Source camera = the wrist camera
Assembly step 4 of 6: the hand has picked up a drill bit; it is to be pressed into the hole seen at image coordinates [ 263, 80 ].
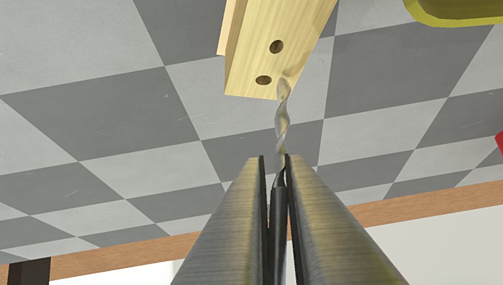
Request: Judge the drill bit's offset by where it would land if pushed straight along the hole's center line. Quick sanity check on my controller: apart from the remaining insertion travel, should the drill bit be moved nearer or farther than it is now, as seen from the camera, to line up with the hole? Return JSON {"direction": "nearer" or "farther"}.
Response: {"direction": "farther"}
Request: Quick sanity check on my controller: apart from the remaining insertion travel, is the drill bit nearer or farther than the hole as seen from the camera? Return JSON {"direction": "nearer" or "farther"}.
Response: {"direction": "nearer"}
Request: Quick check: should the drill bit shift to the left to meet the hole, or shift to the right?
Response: It should shift to the left.
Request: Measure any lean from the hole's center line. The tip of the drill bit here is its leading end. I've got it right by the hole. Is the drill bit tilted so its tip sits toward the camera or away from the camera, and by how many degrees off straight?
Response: Tip away from the camera, 4°
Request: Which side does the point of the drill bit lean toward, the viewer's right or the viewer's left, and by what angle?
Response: The viewer's right, 5°
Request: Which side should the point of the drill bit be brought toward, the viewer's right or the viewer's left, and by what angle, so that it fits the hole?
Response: The viewer's left, 5°
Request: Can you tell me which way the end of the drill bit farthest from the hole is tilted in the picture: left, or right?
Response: Left
